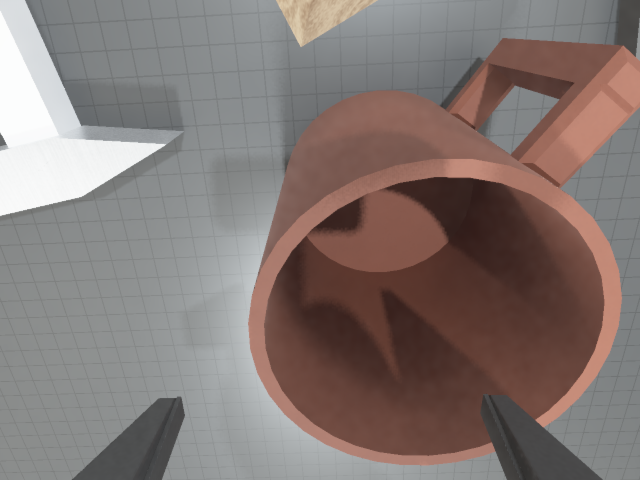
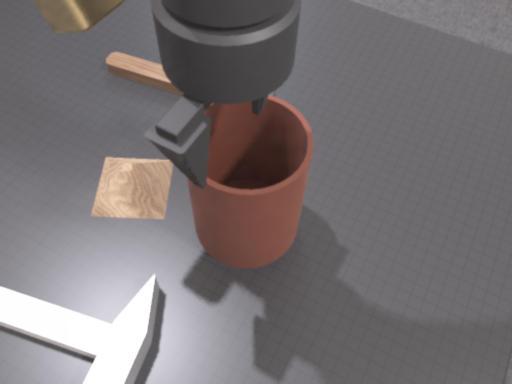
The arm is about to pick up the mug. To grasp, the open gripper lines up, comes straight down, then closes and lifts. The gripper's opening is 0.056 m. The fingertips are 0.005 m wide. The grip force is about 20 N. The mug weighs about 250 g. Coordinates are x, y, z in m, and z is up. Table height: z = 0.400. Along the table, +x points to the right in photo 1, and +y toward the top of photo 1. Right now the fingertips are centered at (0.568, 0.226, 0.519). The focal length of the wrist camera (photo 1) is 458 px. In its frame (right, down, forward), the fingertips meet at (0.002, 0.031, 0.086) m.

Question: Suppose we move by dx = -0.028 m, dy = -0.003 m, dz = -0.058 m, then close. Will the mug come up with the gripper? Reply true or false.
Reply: true
